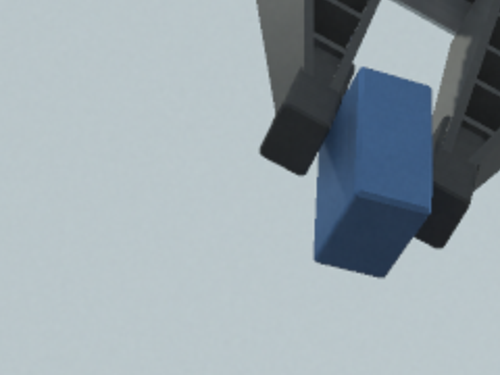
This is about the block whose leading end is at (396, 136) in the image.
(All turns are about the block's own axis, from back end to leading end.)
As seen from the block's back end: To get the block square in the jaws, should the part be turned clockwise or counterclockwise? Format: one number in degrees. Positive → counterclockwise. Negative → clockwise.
17
